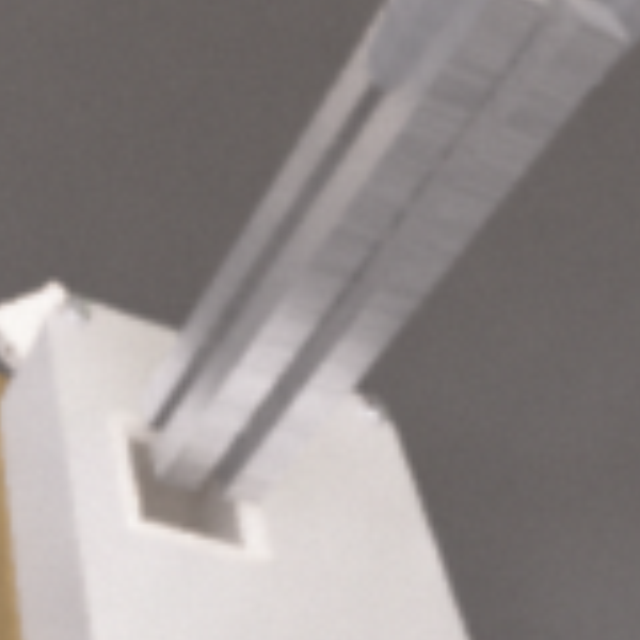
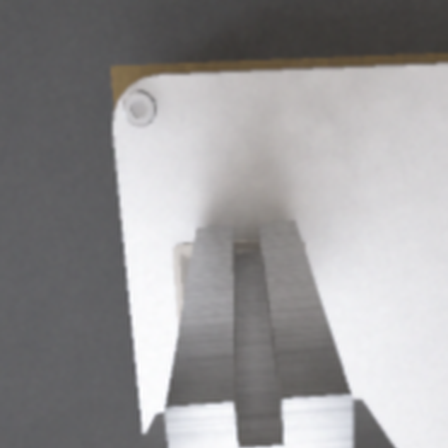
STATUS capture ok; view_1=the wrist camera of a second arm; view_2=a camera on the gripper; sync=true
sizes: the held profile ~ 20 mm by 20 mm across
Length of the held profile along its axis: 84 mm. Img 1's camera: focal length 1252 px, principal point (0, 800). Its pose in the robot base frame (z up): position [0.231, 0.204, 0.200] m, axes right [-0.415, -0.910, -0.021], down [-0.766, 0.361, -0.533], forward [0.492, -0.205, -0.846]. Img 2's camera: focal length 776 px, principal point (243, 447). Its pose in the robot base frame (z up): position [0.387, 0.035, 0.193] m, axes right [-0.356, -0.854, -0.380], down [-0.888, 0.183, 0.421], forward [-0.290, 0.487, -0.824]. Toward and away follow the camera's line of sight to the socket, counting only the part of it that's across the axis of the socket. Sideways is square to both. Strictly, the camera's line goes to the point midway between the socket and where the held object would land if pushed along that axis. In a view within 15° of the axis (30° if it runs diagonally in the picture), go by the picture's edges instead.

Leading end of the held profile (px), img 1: (199, 451)
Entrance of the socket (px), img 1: (192, 485)
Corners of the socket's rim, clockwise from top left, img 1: (132, 428), (232, 459), (253, 543), (147, 514)
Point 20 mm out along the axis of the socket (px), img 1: (256, 397)
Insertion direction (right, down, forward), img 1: [-0.39, 0.51, 0.76]
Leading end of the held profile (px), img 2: (249, 273)
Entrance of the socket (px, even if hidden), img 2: (241, 308)
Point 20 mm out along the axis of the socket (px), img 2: (244, 338)
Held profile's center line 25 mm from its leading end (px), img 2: (251, 312)
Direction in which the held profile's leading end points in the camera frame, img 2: [-0.01, -0.47, 0.88]
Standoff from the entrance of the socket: 1.4 mm
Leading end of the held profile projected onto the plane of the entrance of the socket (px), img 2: (248, 271)
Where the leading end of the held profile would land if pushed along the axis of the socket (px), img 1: (194, 457)

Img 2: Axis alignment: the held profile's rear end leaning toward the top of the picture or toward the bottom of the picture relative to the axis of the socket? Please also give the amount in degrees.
Down, 2°

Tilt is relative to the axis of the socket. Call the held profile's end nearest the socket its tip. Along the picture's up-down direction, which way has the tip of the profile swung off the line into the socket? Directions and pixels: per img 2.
Upward

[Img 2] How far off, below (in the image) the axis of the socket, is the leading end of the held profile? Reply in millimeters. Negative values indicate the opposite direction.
-7.7

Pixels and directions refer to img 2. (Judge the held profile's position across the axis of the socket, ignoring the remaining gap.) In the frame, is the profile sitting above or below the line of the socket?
Above

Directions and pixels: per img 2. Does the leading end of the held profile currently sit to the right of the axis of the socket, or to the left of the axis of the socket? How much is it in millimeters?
Right, 1.6 mm

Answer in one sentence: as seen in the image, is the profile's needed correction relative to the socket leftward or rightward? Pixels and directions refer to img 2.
Its needed correction is leftward.

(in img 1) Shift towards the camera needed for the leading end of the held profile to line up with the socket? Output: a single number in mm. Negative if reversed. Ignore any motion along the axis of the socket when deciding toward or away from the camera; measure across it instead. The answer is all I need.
7.5

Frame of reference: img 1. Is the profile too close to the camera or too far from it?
Too far
